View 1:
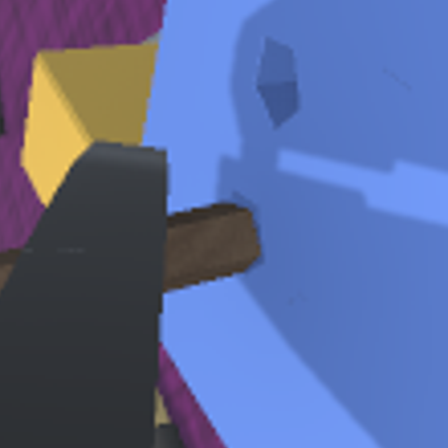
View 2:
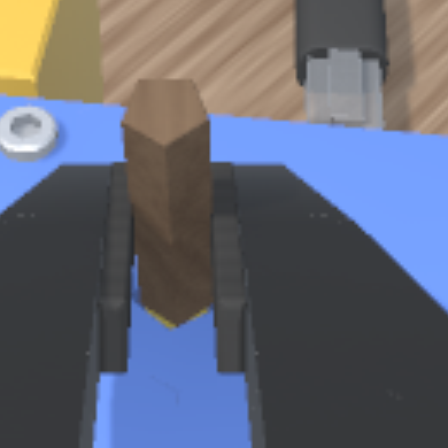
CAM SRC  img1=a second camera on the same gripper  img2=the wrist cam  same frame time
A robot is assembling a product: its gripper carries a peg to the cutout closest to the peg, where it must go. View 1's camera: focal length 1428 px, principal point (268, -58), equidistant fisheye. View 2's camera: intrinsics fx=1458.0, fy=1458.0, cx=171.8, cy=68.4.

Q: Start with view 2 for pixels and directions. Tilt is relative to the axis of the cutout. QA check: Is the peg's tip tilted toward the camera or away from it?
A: The tip is tilted 5° away from the camera.
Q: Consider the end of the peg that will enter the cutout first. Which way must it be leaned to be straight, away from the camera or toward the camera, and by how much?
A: Toward the camera, 5°
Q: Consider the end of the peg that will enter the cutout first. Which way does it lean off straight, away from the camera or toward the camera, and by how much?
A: Away from the camera, 5°
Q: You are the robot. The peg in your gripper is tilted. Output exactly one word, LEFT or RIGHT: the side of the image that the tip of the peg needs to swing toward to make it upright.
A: LEFT
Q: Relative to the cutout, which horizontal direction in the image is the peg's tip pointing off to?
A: Right
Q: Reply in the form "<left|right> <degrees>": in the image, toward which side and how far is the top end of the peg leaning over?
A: left 2
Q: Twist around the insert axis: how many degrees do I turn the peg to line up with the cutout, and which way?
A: 7°, clockwise
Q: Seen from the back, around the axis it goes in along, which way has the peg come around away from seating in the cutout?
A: Counterclockwise
